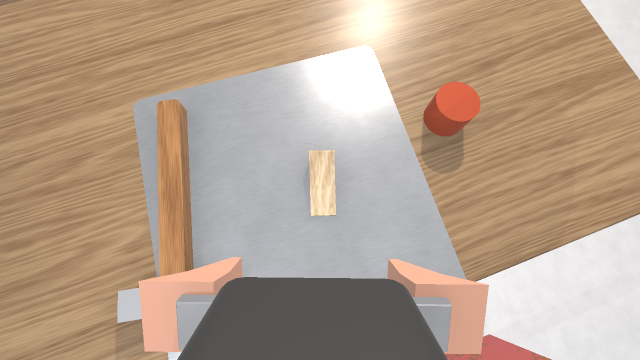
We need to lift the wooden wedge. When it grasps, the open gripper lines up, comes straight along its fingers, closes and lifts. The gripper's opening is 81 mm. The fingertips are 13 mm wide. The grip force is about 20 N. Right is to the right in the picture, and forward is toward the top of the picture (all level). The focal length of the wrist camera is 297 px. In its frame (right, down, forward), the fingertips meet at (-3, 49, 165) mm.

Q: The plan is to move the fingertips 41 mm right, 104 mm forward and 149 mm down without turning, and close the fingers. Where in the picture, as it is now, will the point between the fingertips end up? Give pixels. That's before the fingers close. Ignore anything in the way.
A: (351, 171)

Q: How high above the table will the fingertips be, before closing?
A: 10 mm

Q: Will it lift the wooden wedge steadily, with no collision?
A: No.

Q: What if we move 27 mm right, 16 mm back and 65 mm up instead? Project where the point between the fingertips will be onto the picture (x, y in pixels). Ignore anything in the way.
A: (395, 323)

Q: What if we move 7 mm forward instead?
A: (315, 256)
